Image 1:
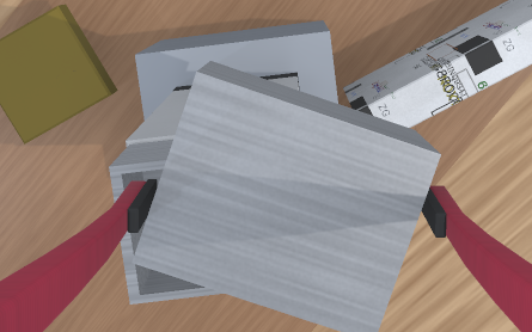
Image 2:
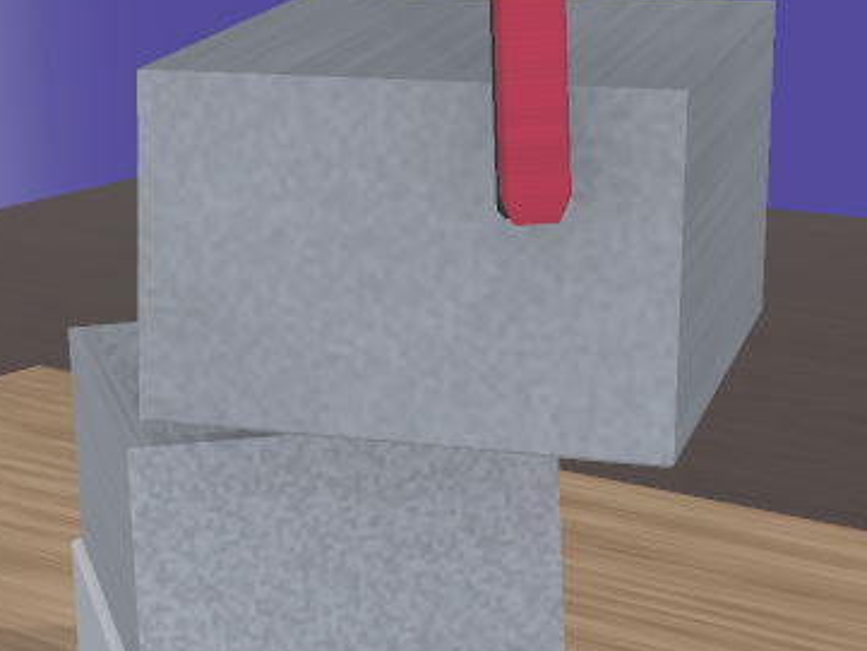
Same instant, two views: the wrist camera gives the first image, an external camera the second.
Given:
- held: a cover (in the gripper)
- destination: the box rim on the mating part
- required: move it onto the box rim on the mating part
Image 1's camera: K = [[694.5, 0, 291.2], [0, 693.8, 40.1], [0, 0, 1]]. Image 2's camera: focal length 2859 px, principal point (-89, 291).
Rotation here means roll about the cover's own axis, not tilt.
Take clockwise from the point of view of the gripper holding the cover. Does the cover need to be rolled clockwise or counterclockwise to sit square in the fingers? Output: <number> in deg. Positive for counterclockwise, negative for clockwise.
18

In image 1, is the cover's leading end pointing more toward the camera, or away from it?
Away

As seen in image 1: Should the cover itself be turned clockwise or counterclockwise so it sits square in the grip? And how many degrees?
Counterclockwise, 18°

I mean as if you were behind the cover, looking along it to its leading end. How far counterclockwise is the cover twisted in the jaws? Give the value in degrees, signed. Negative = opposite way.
-18

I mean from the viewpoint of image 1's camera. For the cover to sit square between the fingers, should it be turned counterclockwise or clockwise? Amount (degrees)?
Counterclockwise, 18°
